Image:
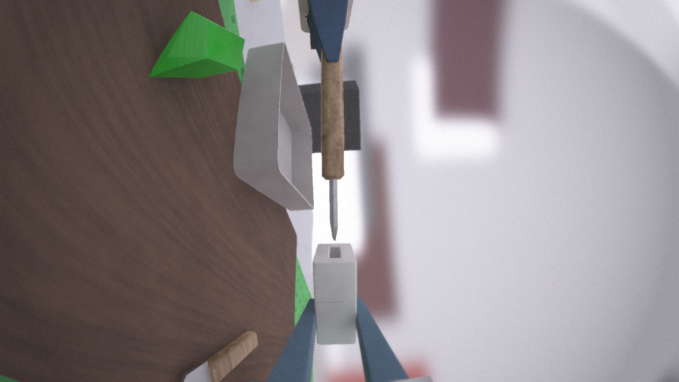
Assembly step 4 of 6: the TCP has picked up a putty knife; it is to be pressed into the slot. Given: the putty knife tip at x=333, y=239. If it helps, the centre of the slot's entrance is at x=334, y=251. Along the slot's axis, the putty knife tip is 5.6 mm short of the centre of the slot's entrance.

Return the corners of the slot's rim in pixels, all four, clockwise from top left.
x=329, y=246, x=338, y=245, x=339, y=257, x=329, y=257

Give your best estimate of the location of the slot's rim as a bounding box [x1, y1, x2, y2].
[329, 245, 339, 257]

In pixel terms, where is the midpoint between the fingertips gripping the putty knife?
x=332, y=69

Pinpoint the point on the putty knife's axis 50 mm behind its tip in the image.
x=332, y=142

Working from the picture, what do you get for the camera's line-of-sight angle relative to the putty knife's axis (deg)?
78 degrees

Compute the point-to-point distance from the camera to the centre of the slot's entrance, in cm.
12.6 cm

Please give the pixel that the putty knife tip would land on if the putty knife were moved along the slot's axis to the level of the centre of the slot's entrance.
x=334, y=249

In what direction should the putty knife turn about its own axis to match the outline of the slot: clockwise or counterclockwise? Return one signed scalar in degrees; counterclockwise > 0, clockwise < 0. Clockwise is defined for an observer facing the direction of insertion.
-7

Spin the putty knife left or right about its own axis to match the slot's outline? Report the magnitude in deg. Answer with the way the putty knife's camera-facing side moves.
left, 7 degrees

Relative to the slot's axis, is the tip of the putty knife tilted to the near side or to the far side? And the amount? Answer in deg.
0 degrees

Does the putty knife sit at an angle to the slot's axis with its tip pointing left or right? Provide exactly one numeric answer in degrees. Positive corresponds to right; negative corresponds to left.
0

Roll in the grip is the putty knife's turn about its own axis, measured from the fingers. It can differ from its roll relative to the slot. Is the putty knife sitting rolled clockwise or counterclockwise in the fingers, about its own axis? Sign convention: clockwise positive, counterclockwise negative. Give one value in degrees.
-4
